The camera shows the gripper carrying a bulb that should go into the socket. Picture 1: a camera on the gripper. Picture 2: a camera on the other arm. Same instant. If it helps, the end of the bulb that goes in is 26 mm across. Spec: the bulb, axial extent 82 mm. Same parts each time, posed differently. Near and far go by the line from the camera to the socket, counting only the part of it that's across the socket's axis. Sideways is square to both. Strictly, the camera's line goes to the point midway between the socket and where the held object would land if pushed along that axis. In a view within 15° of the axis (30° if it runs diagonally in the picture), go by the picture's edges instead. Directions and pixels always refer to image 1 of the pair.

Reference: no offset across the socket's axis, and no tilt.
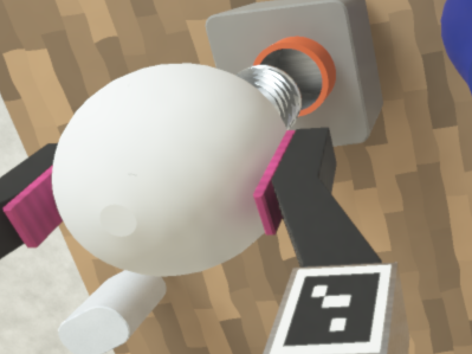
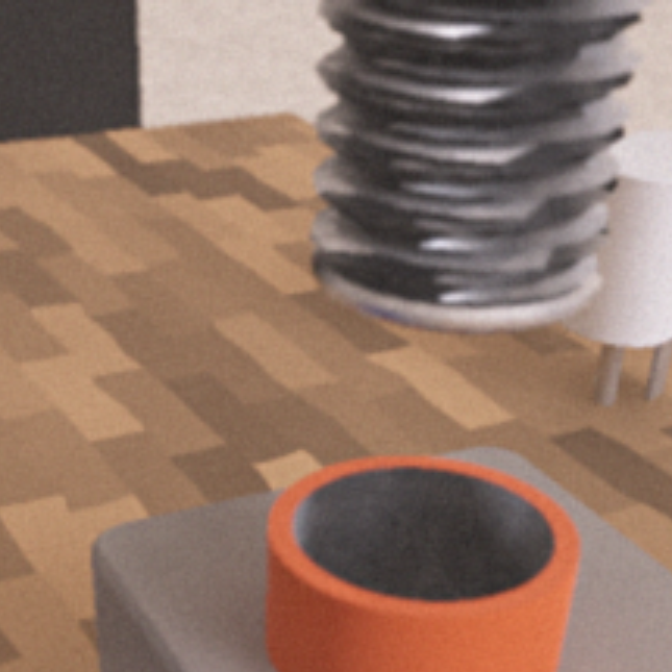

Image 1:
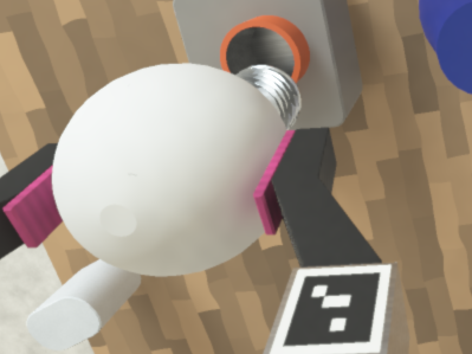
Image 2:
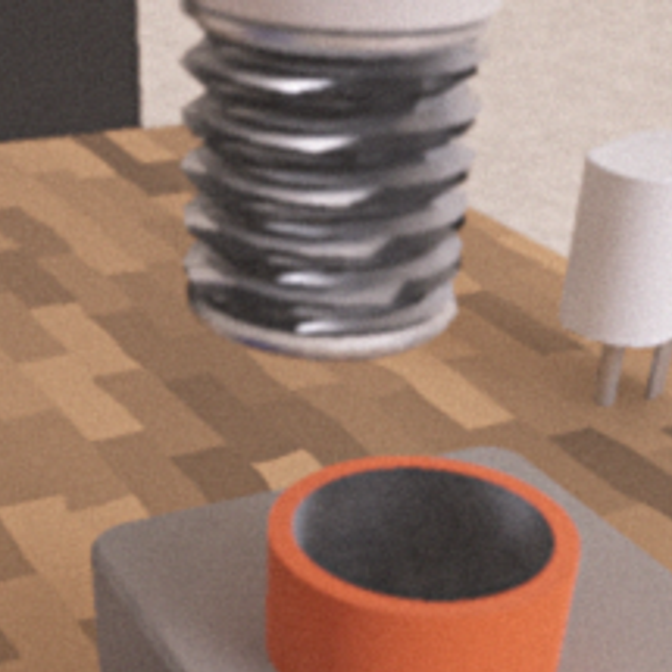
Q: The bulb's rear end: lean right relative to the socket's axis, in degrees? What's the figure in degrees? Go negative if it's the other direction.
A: -1

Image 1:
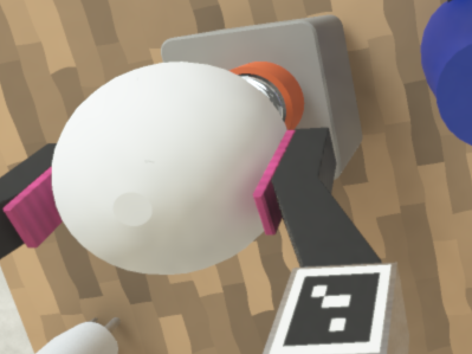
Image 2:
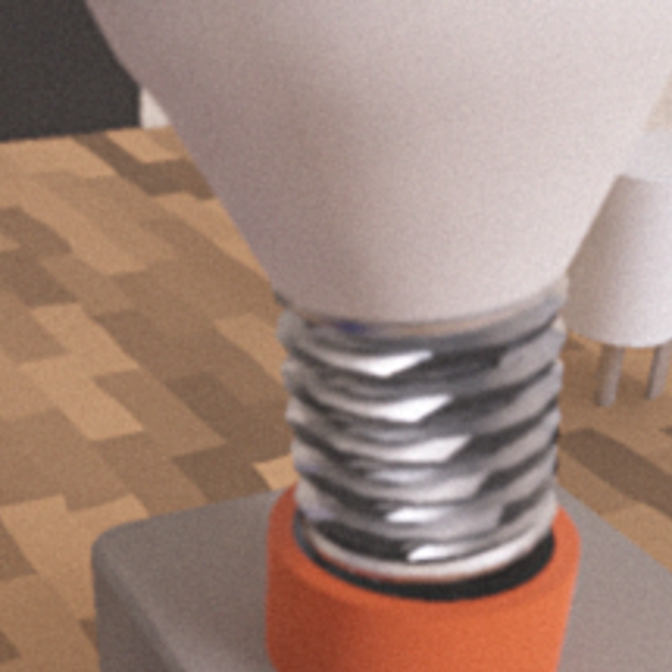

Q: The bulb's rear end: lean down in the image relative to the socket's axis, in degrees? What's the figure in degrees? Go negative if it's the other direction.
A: 4

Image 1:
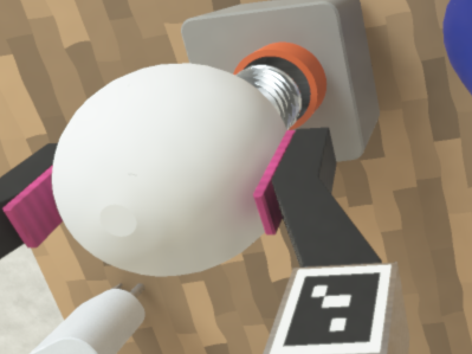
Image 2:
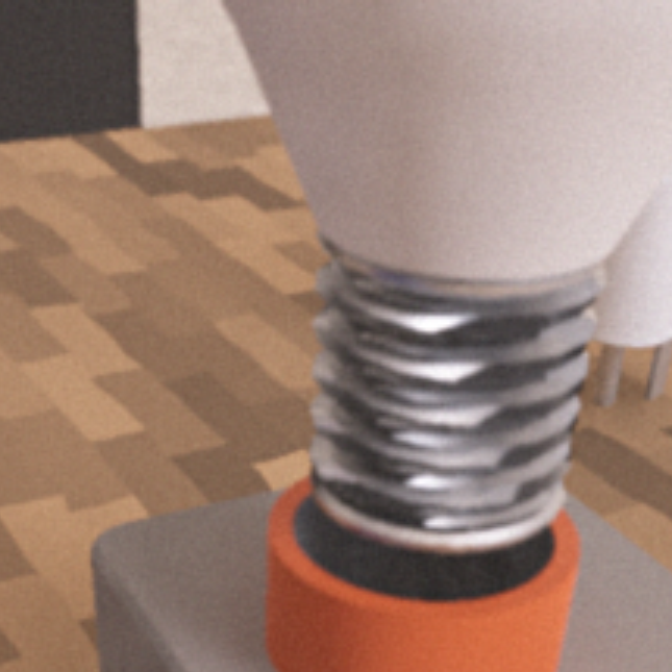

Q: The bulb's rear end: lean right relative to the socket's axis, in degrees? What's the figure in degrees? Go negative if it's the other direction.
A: 0
